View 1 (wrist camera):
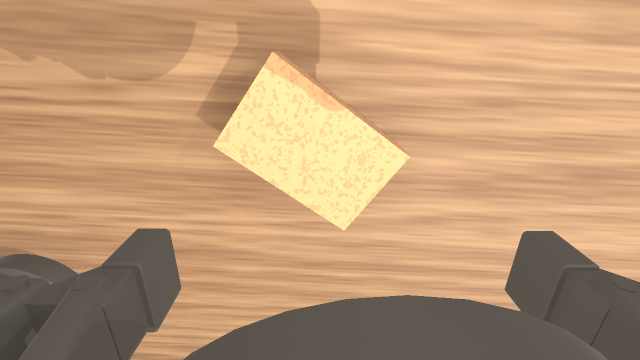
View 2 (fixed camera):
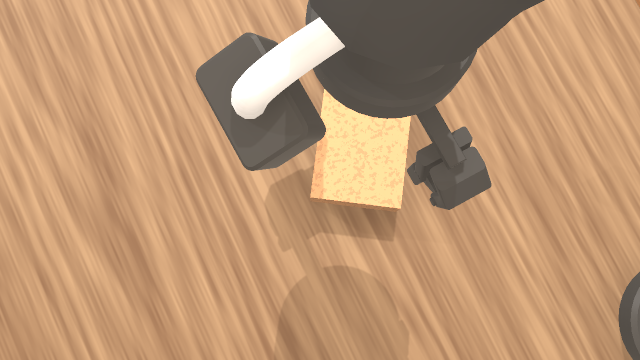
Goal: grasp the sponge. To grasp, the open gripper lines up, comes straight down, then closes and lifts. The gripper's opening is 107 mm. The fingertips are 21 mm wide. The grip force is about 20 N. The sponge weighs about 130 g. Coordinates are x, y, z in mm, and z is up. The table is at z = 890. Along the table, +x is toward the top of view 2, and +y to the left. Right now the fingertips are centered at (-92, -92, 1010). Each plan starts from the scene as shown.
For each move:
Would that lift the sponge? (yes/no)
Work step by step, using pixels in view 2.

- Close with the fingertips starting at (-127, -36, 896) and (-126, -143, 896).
Open fingertips: (284, 169) and (430, 168)
Their height above the table: 6 mm
Way in: clear.
The fingers overlap it by 21 mm from their tips.
Width at the pads: 65 mm
Once gripped, the pads press on it about 5° from head-on.
Weight: about 130 g
Center of mass: (362, 138), 21 mm horizontally from the middle of where it's gripped
The pads can hold that.
Answer: yes

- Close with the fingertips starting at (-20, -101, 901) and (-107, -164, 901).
Open fingertips: (373, 27) and (460, 141)
Their height above the table: 11 mm
Way in: clear.
The fingers overlap it by 16 mm from their tips.
They meet a corner or a slope.
That's too steep for friction to hold.
Answer: no

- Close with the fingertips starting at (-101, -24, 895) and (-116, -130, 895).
Open fingertips: (269, 135) and (413, 154)
Their height above the table: 5 mm
Way in: clear.
The fingers overlap it by 22 mm from their tips.
Width at the pads: 62 mm
Once gripped, the pads press on it head-on.
Weight: about 130 g
Center of mass: (362, 138), 5 mm horizontally from the middle of where it's gripped
The pads can hold that.
Answer: yes

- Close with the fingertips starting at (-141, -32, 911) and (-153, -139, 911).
Open fingertips: (278, 186) and (430, 202)
Their height above the table: 21 mm
Way in: clear.
The fingers overlap it by 6 mm from their tips.
Width at the pads: 62 mm
Once gripped, the pads press on it head-on.
Weight: about 130 g
Center of mass: (362, 138), 42 mm horizontally from the middle of where it's gripped
The pads can hold that.
Answer: yes

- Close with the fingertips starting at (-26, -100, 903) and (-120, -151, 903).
Open fingertips: (372, 34) and (444, 159)
Their height above the table: 13 mm
Way in: clear.
The fingers overlap it by 15 mm from their tips.
They meet a corner or a slope.
That's too steep for friction to hold.
Answer: no

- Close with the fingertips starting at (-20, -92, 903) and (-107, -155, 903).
Open fingertips: (361, 25) and (448, 140)
Their height above the table: 13 mm
Way in: clear.
The fingers overlap it by 14 mm from their tips.
They meet a corner or a slope.
That's too steep for friction to hold.
Answer: no
